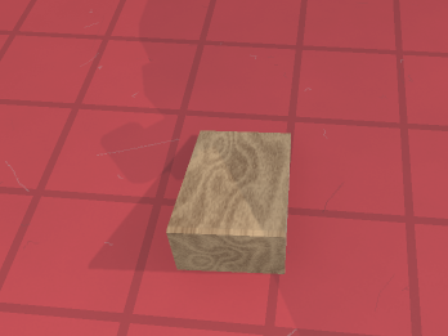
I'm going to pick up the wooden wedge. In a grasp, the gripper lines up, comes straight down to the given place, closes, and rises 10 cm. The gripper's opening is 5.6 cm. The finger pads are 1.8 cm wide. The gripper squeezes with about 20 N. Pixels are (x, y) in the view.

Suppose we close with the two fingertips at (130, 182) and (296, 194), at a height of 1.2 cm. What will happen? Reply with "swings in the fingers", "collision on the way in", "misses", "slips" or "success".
success
